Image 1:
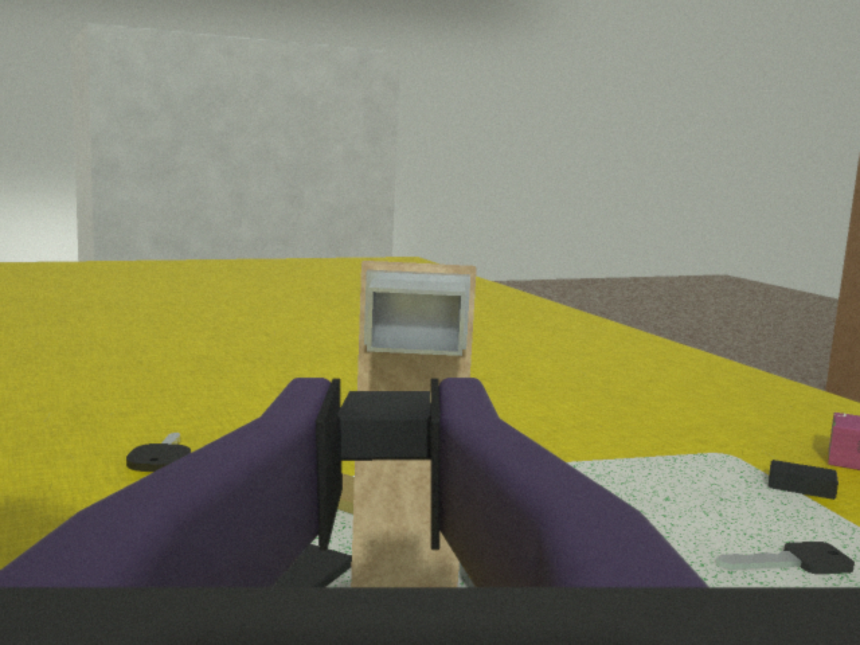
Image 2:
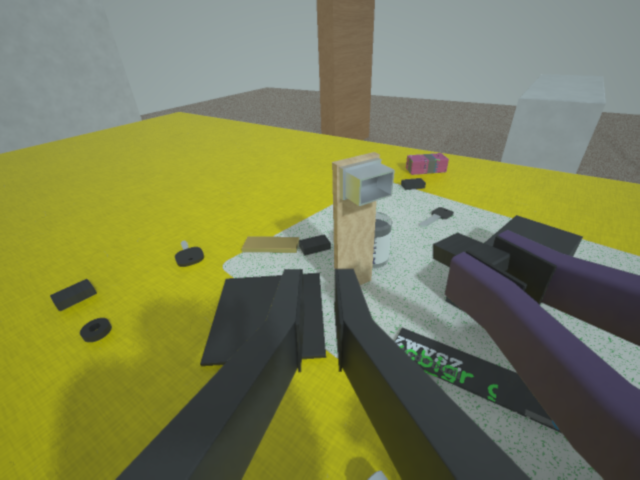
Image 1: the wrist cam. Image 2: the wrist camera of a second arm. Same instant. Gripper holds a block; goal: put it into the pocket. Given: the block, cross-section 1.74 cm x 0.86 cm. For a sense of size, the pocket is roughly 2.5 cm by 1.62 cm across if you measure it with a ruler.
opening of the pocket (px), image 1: (415, 321)
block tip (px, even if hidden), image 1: (389, 410)
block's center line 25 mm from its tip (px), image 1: (384, 433)
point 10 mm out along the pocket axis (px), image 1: (415, 329)
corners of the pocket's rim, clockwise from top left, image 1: (373, 291), (461, 295), (458, 351), (371, 347)
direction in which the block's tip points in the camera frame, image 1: [-0.01, -0.08, 1.00]
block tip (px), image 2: (443, 244)
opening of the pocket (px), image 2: (376, 188)
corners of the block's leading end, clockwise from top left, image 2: (432, 244), (455, 233), (454, 245), (432, 255)
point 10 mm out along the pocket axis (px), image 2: (386, 193)
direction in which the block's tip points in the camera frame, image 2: [-0.48, -0.36, 0.80]
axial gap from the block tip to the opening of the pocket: 62.0 mm
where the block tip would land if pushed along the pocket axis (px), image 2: (370, 199)
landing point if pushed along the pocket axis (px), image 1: (399, 345)
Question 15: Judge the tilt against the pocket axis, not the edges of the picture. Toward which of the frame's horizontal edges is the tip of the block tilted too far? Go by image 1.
Toward the bottom edge
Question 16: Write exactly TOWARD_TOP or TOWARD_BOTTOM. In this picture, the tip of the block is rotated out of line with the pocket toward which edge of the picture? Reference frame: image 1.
TOWARD_BOTTOM
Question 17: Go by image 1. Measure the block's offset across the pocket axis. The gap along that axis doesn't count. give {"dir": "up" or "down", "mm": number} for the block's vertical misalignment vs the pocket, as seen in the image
{"dir": "down", "mm": 6.9}
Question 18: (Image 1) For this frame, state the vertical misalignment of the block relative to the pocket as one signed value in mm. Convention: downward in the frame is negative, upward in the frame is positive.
-6.9 mm
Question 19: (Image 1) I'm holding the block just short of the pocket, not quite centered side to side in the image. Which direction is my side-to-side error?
Leftward.
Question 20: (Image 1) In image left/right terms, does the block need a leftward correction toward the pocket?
No
